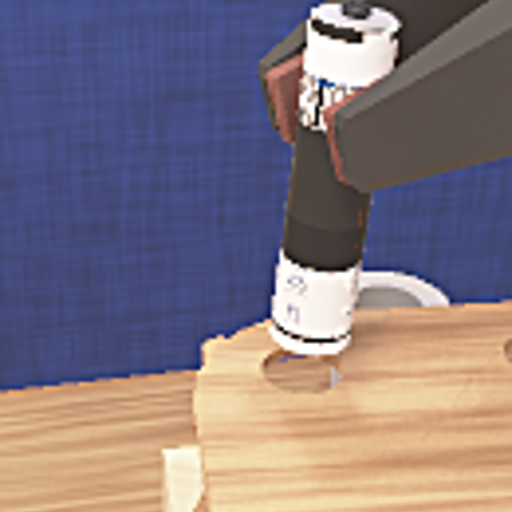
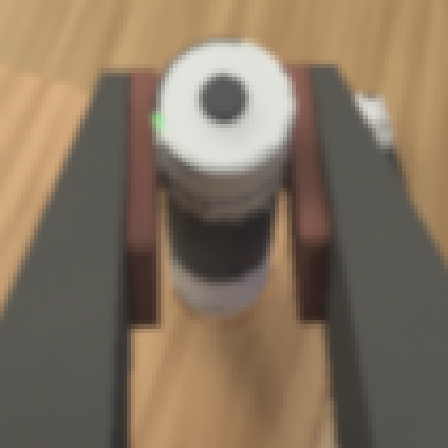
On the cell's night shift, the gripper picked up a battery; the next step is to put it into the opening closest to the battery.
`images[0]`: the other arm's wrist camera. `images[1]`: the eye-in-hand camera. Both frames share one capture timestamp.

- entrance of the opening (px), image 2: (223, 276)
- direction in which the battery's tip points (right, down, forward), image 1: [-0.09, 0.90, 0.43]
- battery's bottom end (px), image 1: (309, 336)
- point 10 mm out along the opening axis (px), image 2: (222, 241)

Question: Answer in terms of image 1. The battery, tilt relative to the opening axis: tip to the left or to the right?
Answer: left
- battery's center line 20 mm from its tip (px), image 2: (220, 203)

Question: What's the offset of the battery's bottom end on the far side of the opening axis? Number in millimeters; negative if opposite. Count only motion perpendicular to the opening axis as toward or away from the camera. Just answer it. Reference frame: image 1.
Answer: 0
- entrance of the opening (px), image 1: (302, 369)
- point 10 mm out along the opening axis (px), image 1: (306, 307)
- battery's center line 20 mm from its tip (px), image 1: (329, 200)

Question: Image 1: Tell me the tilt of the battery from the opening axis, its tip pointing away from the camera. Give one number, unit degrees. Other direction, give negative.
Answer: -4.0
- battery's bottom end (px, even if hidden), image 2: (219, 263)

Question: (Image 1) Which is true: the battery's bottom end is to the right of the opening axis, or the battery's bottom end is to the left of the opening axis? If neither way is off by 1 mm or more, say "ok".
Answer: ok

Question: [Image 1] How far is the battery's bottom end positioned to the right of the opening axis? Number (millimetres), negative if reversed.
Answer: 1
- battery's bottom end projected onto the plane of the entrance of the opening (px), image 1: (307, 369)
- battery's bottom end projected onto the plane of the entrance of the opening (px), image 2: (220, 282)

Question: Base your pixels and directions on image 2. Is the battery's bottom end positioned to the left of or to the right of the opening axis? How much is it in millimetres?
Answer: 0 mm
